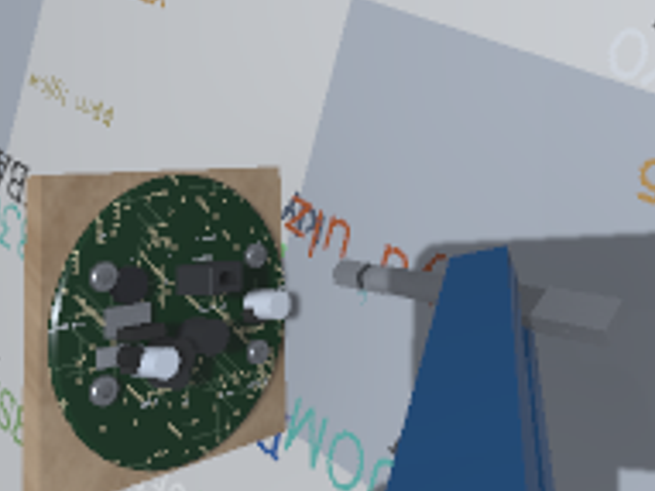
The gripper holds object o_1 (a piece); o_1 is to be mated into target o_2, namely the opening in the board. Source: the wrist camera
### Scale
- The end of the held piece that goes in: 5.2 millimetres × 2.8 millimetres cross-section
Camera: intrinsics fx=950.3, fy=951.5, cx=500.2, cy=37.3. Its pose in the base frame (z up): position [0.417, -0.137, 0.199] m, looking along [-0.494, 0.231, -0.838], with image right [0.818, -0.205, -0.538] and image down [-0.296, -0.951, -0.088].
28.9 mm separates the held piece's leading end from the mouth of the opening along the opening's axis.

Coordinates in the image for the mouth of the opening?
[227, 278]
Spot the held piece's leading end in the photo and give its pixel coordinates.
[339, 269]
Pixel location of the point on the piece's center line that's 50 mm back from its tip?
[563, 313]
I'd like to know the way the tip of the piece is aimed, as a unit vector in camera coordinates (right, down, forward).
[-0.83, -0.01, 0.56]
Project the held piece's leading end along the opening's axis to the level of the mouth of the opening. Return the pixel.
[236, 269]
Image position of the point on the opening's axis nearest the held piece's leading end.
[331, 279]
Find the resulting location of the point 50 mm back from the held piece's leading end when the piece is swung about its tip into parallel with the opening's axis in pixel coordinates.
[566, 271]
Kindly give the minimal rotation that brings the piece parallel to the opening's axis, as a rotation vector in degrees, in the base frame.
[0, 1, 8]
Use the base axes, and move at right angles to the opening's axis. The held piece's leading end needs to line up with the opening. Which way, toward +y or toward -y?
-y
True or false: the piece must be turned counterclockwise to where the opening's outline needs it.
False
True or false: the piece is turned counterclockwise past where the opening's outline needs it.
True
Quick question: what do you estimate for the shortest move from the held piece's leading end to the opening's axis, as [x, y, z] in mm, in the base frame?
[-0.3, -1.6, 2.3]
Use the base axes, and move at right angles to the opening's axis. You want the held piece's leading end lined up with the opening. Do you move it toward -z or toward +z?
+z
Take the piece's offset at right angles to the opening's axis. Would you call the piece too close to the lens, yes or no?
No
